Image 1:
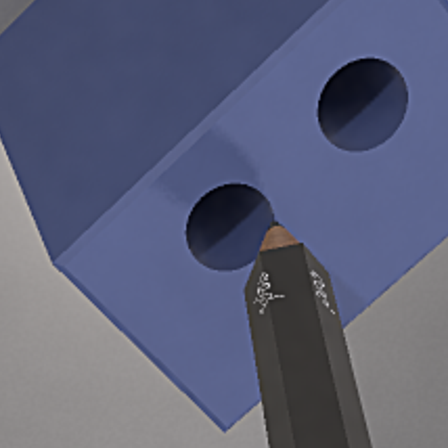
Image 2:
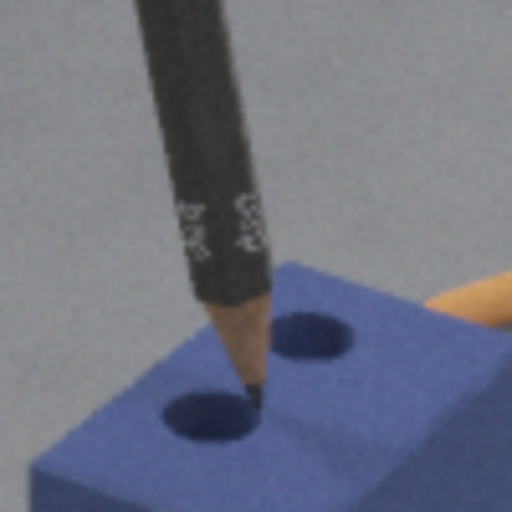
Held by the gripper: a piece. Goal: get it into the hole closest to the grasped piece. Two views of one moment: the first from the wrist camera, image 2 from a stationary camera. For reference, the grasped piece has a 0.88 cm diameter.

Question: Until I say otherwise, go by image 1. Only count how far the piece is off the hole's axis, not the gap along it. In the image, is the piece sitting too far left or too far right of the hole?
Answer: Right
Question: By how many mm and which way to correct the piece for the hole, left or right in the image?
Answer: 4.9 mm left
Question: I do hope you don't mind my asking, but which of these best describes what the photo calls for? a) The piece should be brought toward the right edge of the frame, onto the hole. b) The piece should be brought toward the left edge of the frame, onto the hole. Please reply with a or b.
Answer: b
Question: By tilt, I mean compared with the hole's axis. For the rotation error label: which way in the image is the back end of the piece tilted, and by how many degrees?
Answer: Left, 10°
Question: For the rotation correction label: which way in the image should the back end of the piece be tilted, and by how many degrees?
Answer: Right, 10°
